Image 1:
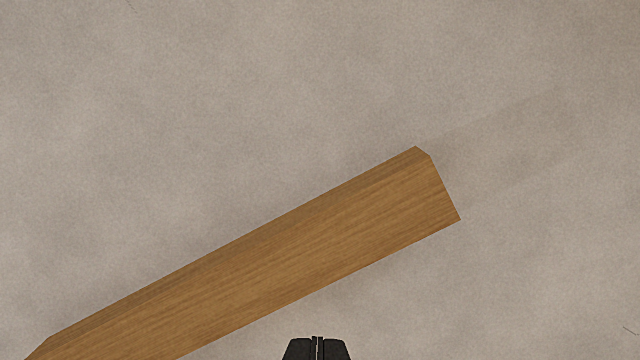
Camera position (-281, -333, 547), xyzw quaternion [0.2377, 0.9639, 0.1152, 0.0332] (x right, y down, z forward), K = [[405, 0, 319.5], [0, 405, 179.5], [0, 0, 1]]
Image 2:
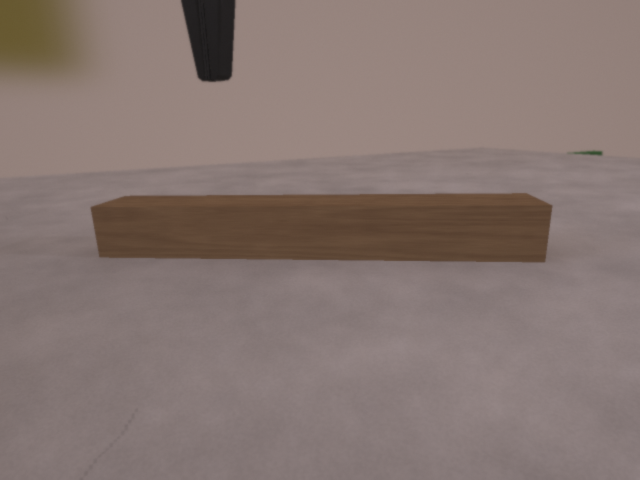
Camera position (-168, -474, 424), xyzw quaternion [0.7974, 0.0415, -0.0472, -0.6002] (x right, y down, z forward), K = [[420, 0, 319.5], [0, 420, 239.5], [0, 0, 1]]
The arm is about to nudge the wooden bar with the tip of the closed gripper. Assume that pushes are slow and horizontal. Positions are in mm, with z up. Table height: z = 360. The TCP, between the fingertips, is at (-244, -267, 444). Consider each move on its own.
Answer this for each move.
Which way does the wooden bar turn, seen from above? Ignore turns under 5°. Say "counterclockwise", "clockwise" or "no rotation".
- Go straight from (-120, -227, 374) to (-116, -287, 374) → clockwise
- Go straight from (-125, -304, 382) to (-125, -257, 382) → counterclockwise
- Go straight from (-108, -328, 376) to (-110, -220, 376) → counterclockwise
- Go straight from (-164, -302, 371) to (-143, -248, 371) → counterclockwise
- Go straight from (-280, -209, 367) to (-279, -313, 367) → counterclockwise
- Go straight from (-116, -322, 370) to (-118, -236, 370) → counterclockwise
